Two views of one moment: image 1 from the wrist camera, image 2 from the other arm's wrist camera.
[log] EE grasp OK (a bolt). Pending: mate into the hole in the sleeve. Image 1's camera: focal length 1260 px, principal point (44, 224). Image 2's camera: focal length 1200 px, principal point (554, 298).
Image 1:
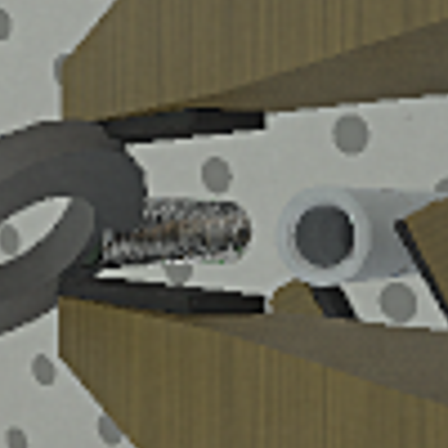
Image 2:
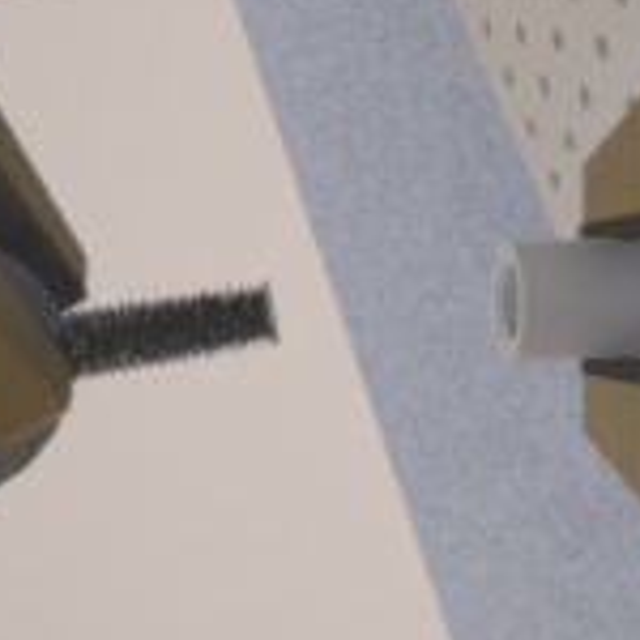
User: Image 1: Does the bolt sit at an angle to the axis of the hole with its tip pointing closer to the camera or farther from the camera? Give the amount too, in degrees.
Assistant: 10° closer

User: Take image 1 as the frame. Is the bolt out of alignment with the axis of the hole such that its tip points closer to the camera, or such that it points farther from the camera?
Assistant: Closer

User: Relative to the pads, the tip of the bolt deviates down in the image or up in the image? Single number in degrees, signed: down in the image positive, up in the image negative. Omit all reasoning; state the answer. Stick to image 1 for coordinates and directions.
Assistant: 0
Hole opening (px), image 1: (321, 235)
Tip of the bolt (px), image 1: (227, 231)
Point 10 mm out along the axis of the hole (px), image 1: (292, 237)
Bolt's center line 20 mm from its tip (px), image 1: (122, 233)
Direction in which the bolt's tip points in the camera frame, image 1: [0.71, -0.01, 0.71]
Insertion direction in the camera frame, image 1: [0.58, -0.01, 0.82]
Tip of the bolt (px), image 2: (274, 312)
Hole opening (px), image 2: (506, 301)
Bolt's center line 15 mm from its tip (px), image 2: (135, 335)
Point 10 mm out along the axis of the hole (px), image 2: (422, 302)
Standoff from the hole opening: 26.5 mm
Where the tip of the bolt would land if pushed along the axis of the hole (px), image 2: (503, 306)
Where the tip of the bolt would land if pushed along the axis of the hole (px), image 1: (313, 229)

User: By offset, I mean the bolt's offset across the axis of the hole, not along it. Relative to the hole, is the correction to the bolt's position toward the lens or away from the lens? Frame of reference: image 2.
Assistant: Toward the lens

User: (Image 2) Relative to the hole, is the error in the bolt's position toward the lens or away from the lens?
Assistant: Away from the lens

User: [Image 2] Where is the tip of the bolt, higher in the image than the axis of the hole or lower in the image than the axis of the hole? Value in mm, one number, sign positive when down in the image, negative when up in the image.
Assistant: 0.7
